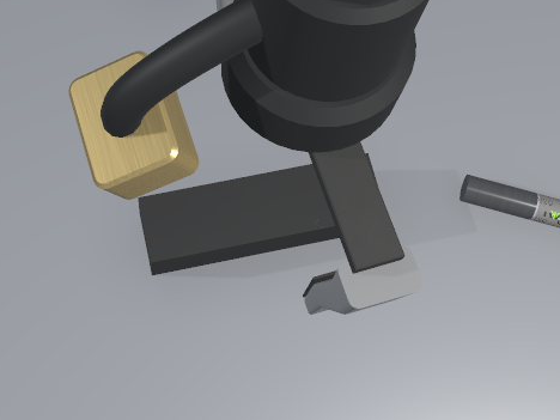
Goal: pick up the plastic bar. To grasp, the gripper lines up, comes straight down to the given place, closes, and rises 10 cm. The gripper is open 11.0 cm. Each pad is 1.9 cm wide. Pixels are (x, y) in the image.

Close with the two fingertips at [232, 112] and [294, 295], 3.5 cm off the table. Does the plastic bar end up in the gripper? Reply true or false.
false
